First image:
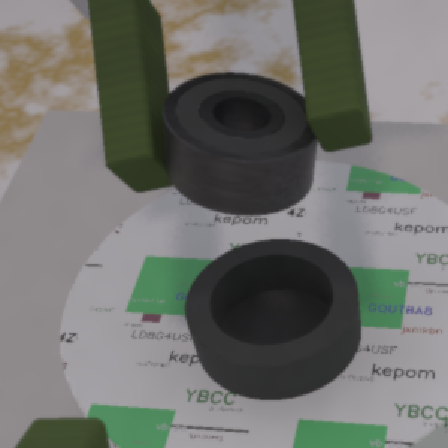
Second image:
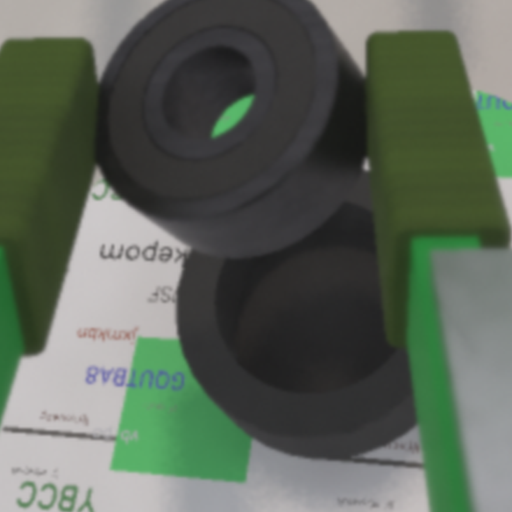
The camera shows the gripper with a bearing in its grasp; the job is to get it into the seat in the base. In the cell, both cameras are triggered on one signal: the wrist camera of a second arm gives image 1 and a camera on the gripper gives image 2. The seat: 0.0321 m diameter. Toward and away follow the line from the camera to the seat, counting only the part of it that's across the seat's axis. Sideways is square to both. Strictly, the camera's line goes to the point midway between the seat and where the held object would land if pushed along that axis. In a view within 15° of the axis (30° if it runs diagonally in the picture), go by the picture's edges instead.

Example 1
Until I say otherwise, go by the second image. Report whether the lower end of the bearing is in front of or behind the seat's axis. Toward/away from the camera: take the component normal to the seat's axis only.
behind
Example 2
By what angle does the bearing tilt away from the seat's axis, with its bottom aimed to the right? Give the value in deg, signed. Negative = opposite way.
+11
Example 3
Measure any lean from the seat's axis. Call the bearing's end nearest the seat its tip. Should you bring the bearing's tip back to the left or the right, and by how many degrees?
The left, 11°
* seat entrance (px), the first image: (271, 298)
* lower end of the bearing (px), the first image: (240, 168)
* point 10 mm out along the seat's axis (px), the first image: (265, 269)
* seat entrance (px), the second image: (314, 291)
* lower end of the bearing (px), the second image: (254, 137)
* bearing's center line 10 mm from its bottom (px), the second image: (218, 101)
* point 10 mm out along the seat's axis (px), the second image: (302, 267)
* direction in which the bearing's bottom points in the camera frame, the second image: [0.36, 0.41, 0.84]
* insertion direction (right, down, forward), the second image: [0.18, 0.48, 0.86]
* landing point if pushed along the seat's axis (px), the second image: (315, 267)
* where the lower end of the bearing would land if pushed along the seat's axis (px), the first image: (269, 310)
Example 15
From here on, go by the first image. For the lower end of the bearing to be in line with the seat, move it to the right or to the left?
right
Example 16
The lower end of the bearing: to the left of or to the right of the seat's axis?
left
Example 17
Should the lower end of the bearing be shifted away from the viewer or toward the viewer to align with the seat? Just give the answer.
away
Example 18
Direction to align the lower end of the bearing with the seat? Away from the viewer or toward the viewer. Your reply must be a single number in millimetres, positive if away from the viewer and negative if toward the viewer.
+4.0
